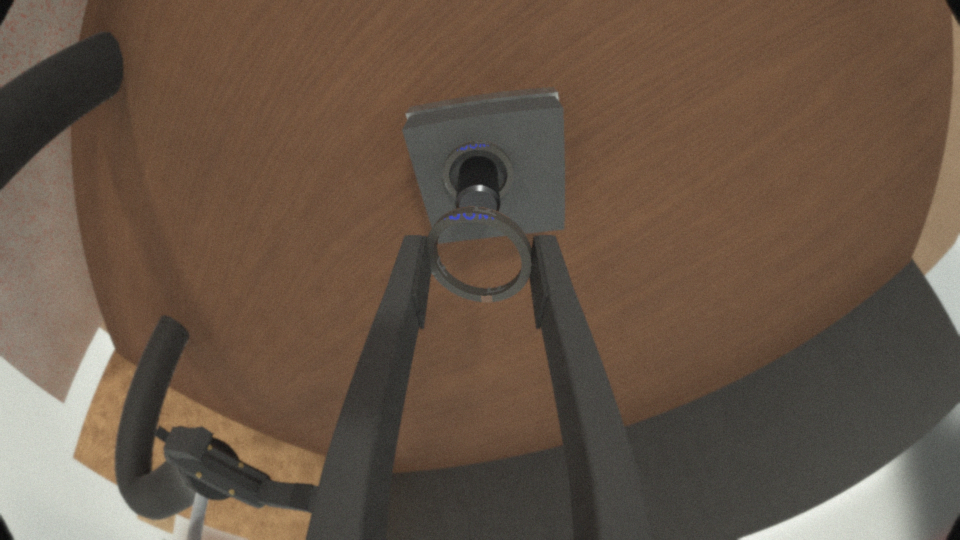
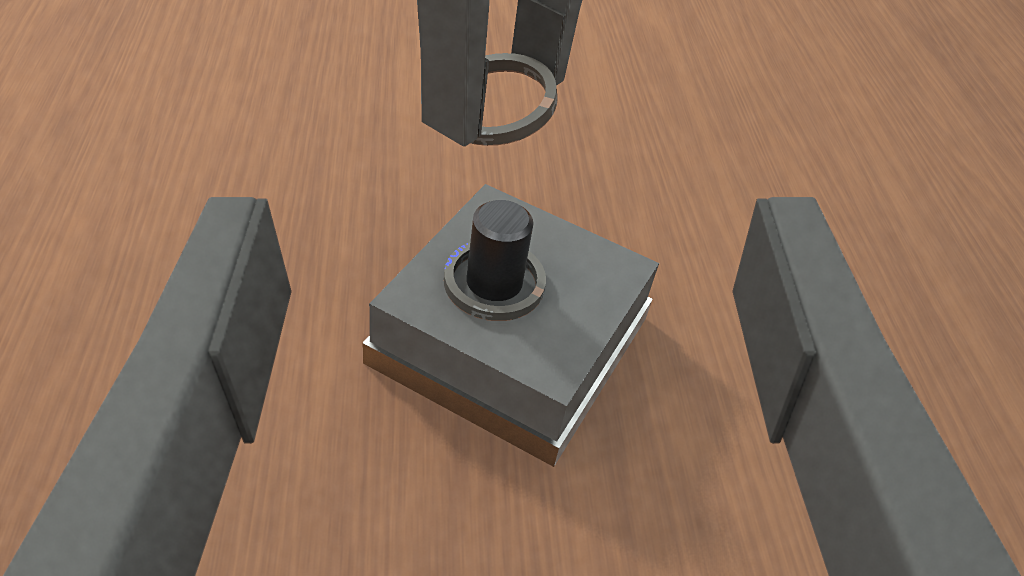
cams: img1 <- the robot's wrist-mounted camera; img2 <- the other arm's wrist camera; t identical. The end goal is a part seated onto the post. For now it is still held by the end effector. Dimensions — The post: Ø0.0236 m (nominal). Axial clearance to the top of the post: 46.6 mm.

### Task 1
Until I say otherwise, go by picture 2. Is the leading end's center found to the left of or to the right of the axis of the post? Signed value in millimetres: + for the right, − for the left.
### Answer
-7.7

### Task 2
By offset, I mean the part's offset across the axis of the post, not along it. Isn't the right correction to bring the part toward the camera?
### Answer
Yes

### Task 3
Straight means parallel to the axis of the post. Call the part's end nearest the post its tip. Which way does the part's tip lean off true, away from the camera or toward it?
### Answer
Away

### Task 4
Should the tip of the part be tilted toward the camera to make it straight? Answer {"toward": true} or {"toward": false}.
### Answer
{"toward": true}

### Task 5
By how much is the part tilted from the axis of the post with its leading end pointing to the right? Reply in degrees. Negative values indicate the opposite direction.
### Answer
13

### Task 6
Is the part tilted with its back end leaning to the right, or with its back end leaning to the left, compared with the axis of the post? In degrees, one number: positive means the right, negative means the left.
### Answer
-13
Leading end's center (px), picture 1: [479, 253]
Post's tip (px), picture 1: [477, 206]
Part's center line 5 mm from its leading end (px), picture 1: [476, 261]
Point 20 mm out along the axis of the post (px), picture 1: [477, 230]
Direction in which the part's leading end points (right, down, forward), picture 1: [0.23, -0.61, 0.76]
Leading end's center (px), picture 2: [497, 104]
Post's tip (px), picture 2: [503, 216]
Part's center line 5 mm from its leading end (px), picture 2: [495, 93]
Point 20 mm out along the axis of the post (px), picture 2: [509, 176]
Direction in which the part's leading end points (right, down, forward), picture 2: [0.12, 0.60, 0.79]
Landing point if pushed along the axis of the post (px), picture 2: [485, 203]
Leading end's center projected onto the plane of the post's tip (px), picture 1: [479, 190]

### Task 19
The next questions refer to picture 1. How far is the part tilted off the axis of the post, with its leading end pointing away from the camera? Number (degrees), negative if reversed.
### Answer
7

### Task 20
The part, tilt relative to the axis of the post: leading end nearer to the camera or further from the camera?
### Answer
Further
